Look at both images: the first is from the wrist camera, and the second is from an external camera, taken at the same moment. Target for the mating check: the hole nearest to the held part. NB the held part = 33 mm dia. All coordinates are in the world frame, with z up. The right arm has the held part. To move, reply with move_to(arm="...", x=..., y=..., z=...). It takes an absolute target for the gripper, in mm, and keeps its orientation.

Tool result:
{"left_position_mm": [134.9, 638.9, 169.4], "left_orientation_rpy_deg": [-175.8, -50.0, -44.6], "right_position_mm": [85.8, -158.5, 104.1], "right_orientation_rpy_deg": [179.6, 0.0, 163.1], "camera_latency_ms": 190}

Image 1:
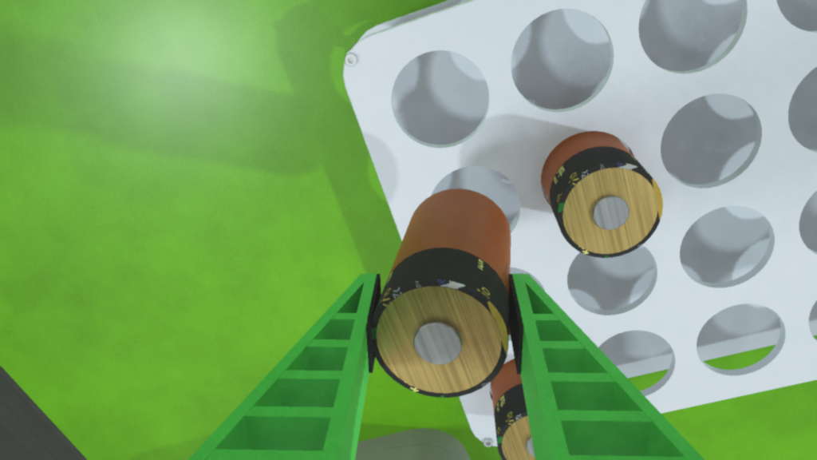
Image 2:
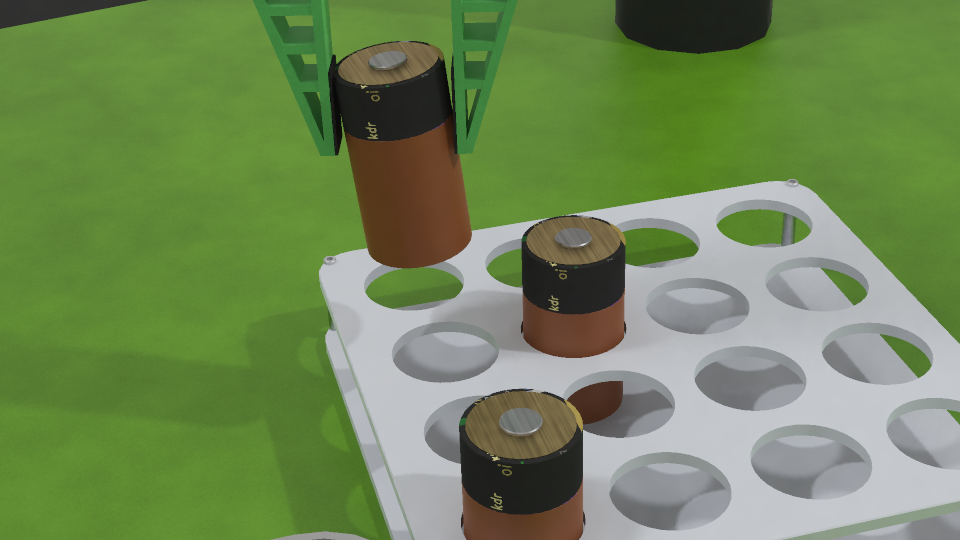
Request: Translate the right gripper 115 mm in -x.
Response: move_to(arm="right", x=-29.2, y=-158.5, z=104.1)
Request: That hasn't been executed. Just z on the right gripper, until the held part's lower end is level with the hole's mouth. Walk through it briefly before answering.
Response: Now at [85.8, -158.5, 104.1]
Move by [0.0, 0.0, -37.5]
x: 85.8 + 0.0 = 85.8
y: -158.5 + 0.0 = -158.5
z: 104.1 - 37.5 = 66.6
Final answer: move_to(arm="right", x=85.8, y=-158.5, z=66.6)
